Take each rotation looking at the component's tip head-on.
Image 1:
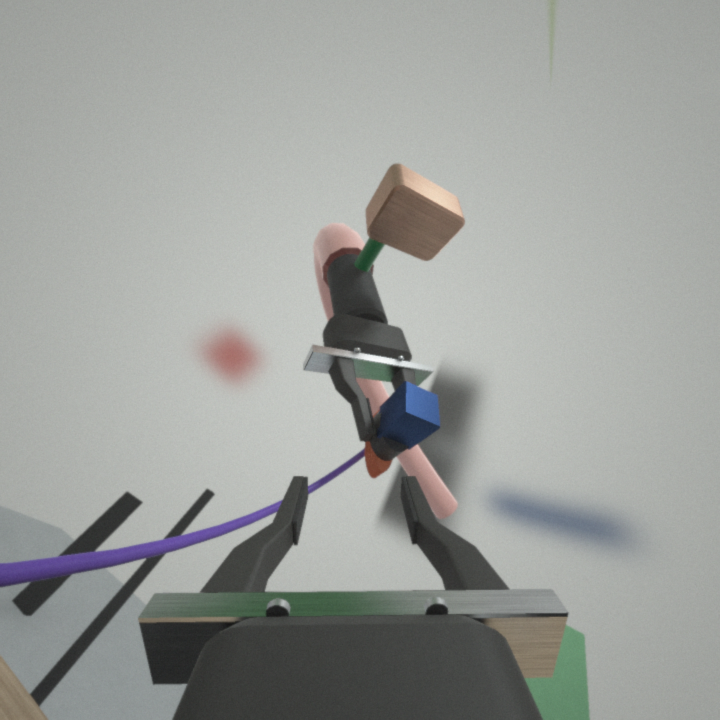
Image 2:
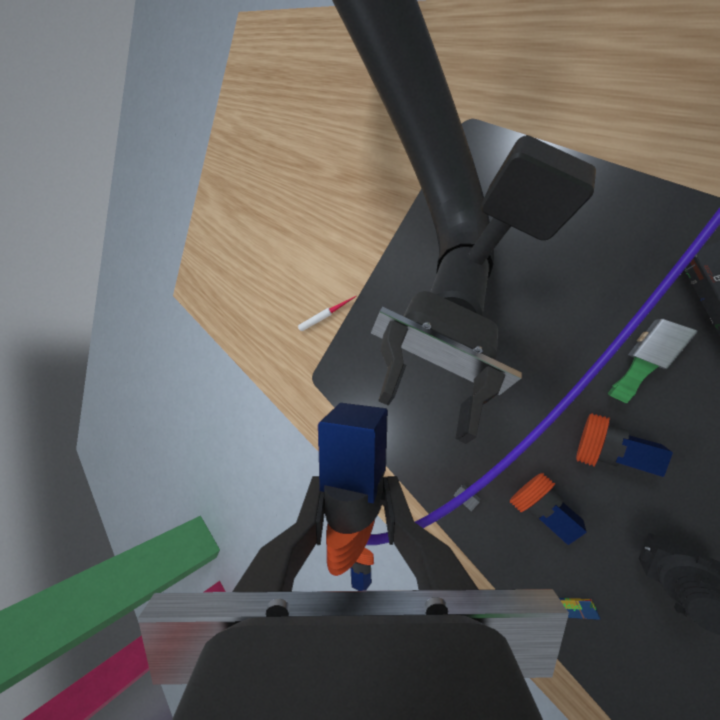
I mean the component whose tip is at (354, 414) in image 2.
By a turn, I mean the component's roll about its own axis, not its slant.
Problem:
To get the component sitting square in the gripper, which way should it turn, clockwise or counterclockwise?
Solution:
counterclockwise
